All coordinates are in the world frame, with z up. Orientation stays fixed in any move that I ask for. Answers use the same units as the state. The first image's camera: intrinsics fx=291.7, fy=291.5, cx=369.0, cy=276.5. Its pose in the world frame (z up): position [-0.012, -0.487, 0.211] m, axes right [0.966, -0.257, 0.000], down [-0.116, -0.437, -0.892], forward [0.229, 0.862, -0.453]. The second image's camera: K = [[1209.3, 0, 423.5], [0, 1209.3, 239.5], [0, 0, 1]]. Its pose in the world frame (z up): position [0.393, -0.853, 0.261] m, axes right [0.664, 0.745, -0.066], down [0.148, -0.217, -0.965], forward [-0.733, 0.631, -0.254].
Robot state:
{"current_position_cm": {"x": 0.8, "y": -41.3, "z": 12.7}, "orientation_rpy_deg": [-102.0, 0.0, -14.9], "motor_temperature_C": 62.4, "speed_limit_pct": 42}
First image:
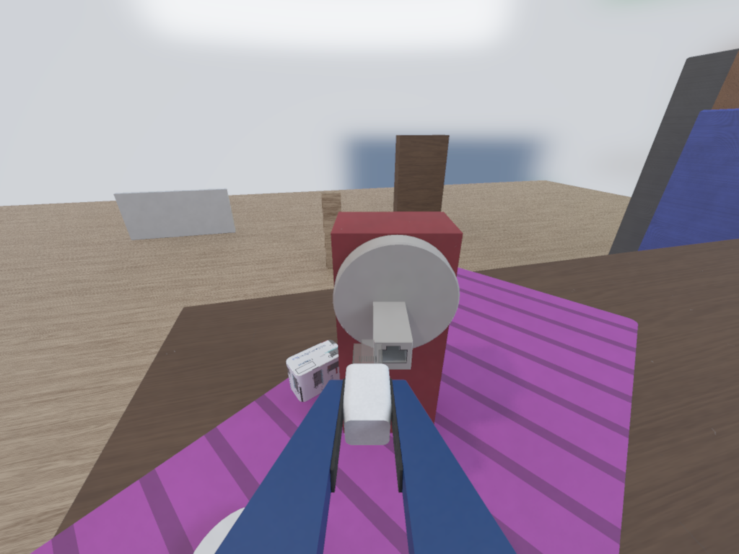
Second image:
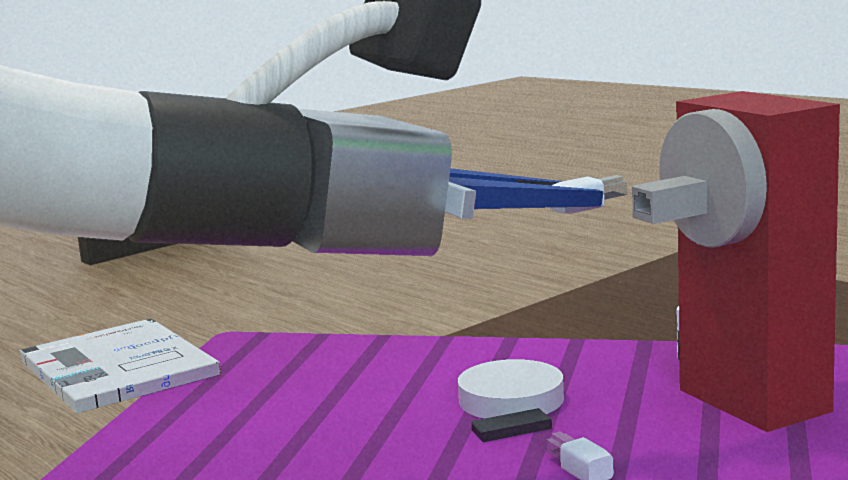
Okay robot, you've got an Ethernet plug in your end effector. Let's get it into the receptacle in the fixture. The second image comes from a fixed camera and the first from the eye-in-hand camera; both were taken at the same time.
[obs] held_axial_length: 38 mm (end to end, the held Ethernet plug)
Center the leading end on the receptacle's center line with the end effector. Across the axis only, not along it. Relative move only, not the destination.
{"x": 1.1, "y": -0.3, "z": -0.8}
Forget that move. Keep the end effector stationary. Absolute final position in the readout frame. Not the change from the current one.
{"x": 0.8, "y": -41.3, "z": 12.7}
